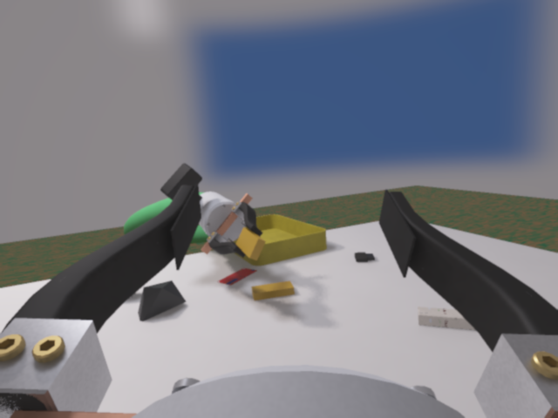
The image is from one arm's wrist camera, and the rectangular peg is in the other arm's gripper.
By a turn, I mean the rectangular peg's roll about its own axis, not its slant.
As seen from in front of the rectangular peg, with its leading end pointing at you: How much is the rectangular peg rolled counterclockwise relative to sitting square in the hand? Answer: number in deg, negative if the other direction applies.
15

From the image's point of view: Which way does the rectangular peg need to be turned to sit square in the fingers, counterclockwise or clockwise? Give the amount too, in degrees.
15° clockwise
